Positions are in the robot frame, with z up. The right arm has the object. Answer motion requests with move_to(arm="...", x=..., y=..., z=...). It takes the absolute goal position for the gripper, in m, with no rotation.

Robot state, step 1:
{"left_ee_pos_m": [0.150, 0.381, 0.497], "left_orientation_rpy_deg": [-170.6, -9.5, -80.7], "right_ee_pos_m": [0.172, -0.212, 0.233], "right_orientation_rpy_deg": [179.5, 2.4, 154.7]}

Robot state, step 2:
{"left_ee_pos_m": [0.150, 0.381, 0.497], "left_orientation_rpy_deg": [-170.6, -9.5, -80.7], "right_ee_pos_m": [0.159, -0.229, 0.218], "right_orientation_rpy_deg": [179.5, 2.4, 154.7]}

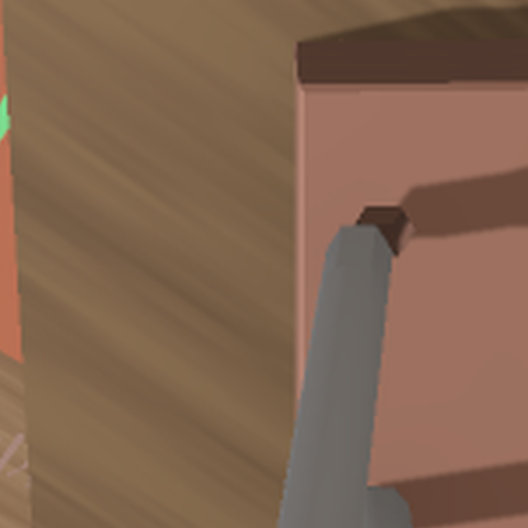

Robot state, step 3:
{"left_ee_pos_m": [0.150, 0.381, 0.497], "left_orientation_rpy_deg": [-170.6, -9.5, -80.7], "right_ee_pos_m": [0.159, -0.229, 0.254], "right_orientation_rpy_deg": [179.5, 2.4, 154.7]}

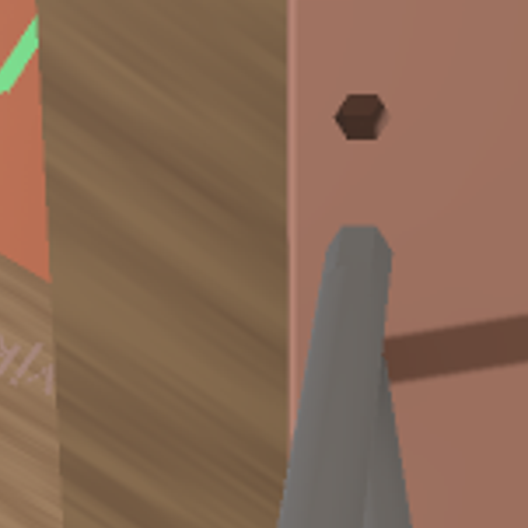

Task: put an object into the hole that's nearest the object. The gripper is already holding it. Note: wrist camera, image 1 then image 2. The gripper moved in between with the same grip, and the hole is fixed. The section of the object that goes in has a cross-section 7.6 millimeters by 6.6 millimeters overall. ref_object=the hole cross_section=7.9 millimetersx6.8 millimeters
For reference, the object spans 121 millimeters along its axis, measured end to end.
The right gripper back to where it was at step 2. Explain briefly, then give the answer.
Now at [0.159, -0.229, 0.254]
Move by [0.000, 0.000, -0.036]
x: 0.159 + 0.000 = 0.159
y: -0.229 + 0.000 = -0.229
z: 0.254 - 0.036 = 0.218
Final answer: move_to(arm="right", x=0.159, y=-0.229, z=0.218)

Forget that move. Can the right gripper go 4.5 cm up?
move_to(arm="right", x=0.159, y=-0.229, z=0.299)
